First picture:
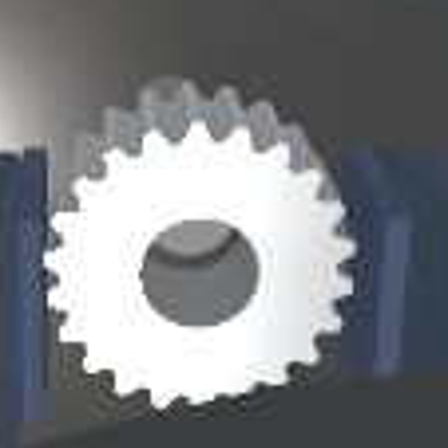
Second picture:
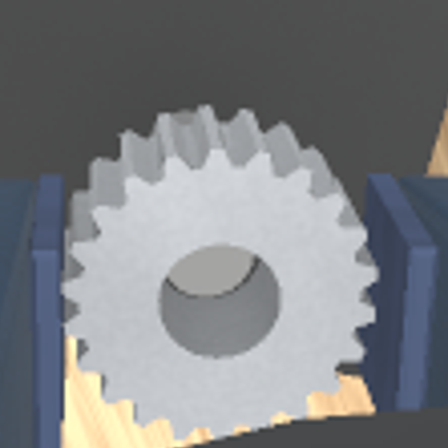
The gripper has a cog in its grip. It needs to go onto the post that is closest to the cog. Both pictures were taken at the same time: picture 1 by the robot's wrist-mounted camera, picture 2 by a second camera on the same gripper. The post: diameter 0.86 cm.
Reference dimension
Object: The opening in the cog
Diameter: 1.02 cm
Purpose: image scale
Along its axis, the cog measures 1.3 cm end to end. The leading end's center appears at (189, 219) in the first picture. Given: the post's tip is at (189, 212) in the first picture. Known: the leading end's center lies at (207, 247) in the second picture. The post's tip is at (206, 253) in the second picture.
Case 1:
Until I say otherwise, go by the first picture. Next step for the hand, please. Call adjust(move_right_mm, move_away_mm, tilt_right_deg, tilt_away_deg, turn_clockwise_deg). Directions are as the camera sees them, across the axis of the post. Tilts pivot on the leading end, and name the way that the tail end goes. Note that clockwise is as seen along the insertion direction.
adjust(0.1, -0.6, 0, 0, 0)
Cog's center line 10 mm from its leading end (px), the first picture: (196, 258)
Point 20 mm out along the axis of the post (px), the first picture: (206, 295)
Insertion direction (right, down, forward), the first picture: [0.01, -0.39, 0.92]
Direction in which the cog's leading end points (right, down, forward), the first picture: [0.02, -0.39, 0.92]
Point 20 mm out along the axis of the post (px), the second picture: (224, 339)
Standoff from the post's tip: 0 mm
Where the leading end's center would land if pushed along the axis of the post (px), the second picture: (207, 246)
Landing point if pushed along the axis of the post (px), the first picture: (189, 219)
